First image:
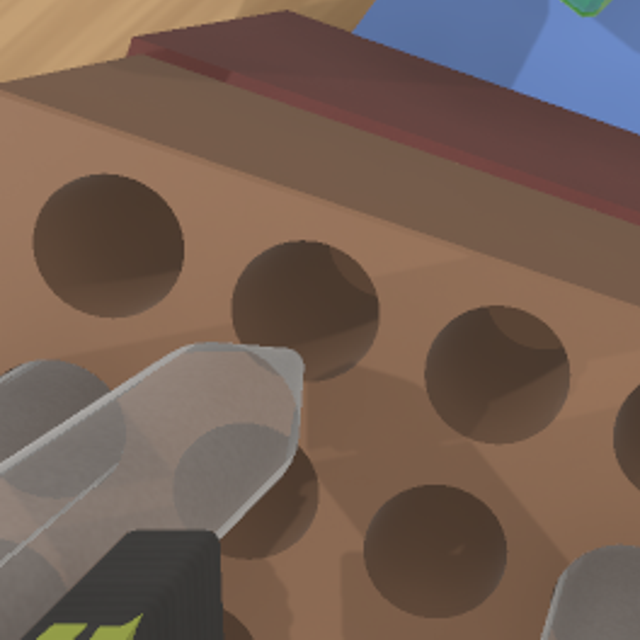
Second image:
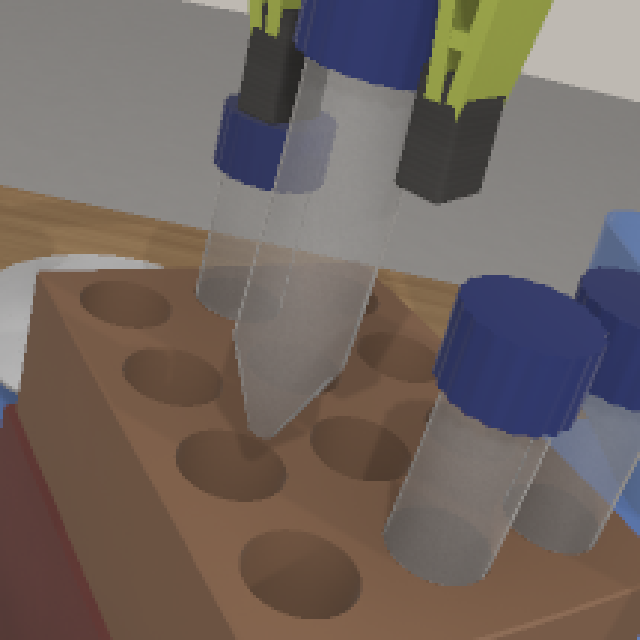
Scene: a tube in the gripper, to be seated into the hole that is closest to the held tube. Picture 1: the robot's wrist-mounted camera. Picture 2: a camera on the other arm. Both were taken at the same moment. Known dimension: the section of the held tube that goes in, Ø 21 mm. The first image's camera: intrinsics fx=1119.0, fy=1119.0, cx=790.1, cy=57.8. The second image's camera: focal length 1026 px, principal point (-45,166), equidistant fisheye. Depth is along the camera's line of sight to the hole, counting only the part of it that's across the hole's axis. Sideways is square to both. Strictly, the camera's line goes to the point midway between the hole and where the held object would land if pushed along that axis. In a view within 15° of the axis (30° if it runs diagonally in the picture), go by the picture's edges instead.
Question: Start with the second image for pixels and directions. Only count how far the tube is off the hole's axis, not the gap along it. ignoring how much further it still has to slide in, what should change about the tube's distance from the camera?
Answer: make it closer

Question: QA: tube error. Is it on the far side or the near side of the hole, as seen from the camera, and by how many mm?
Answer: Far side, 4 mm

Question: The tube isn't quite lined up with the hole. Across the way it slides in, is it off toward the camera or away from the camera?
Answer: away

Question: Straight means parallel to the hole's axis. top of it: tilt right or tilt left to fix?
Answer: left

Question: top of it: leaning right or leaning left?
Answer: right

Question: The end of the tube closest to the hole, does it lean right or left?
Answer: It leans left.

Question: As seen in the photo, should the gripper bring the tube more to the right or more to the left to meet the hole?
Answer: It should bring it more to the left.

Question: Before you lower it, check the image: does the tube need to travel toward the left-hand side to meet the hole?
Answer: Yes

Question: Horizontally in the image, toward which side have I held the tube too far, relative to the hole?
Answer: The right.

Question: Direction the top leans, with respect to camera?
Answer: Toward the camera.
